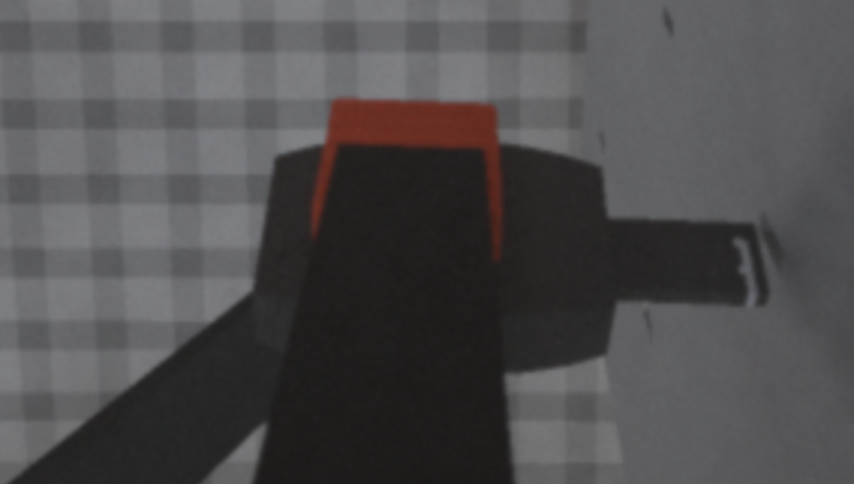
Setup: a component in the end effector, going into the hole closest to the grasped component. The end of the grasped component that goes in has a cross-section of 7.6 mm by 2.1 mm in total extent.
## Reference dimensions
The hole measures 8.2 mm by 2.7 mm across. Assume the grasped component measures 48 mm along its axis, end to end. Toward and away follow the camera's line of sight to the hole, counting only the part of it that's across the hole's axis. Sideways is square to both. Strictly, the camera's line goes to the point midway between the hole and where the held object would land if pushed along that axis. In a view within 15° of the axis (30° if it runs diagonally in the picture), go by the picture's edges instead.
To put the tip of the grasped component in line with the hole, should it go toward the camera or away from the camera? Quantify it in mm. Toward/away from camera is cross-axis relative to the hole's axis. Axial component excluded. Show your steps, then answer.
Tip at x=760, y=264, hole at x=771, y=240
Gap along the axis ≈ 1.3 mm
Pushed straight in, it lands at x=774, y=264
Its miss has a component of 1.9 px toward the camera
Scale that way ≈ 2.69 px/mm
Offset = 1.9 / 2.69 = 0.7 mm
=> Away, 0.7 mm
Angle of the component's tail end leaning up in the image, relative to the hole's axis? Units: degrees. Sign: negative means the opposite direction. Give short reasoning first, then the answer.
Tip at x=760, y=264
30 mm back along its center line: x=451, y=252
If it were straight, that would be at x=451, y=252
The difference has a component of 0.0 px down in the image
At about 11.11 px/mm, that's 0.0 / 11.11 = 0.0 mm
Its tail end leans asin(0.0 / 30) = 0° that way
=> 0
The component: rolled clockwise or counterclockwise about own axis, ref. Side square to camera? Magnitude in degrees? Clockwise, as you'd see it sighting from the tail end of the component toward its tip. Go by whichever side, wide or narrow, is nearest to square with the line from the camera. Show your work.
Across its tip, its midline runs from x=753, y=229 to x=768, y=300
Square to the camera, that would run from x=758, y=221 to x=763, y=307
So it's rolled about 34° counterclockwise
=> Counterclockwise, 34°
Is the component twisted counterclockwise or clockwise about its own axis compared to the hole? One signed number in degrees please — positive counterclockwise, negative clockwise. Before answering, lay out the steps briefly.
Across its tip, its midline runs from x=753, y=229 to x=768, y=300
Matched to the hole, that would run from x=751, y=242 to x=771, y=287
So it's rolled about 25° clockwise
=> -25
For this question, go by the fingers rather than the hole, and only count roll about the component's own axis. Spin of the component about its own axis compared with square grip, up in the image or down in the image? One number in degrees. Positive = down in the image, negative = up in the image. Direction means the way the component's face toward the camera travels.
15
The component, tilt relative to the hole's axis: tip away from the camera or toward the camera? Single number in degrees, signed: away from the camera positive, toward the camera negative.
0
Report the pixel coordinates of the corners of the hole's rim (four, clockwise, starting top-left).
x=761, y=206, x=783, y=251, x=781, y=277, x=759, y=231
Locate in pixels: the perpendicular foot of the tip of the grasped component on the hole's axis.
x=757, y=240
